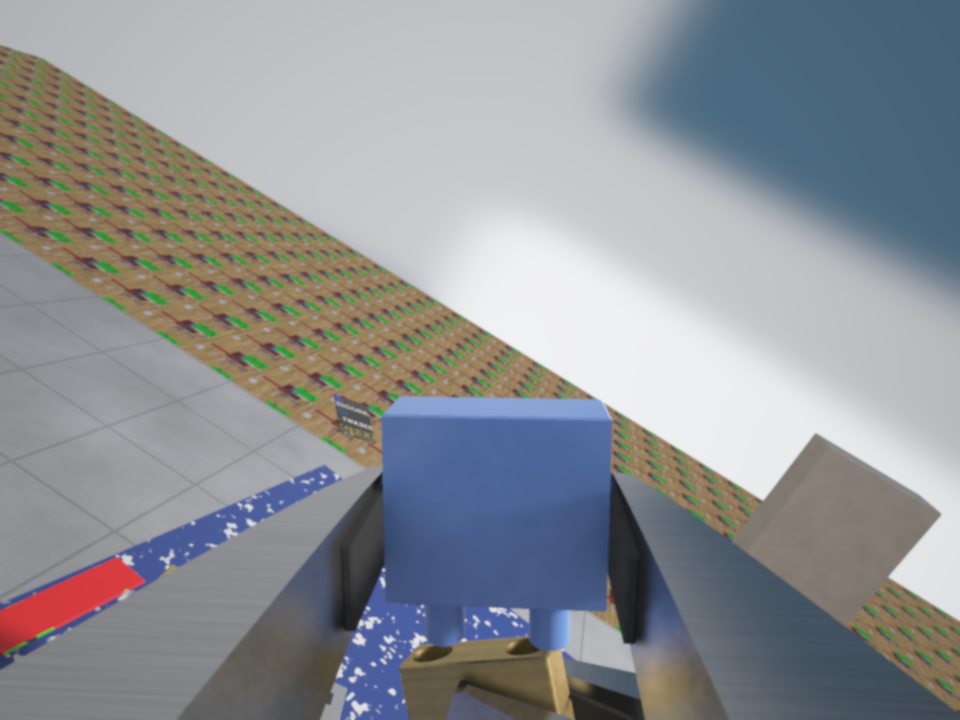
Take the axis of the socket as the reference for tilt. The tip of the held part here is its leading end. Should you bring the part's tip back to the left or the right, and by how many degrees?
The right, 10°
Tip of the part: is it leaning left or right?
Left.
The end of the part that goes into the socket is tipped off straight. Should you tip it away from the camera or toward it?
toward
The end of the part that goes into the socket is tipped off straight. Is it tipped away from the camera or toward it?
away
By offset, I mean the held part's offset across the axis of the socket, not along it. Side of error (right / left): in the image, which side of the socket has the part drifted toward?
Right
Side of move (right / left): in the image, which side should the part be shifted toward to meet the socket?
Left
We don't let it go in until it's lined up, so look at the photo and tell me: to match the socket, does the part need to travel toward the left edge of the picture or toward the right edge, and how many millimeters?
Toward the left edge, 4.1 mm
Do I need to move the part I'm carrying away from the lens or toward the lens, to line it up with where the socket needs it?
I need to move it away from the lens.
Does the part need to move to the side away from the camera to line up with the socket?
Yes
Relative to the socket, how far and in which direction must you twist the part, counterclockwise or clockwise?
Twist it 12° clockwise.
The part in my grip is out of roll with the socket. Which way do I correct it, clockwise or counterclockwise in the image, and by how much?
Clockwise, by 12°.
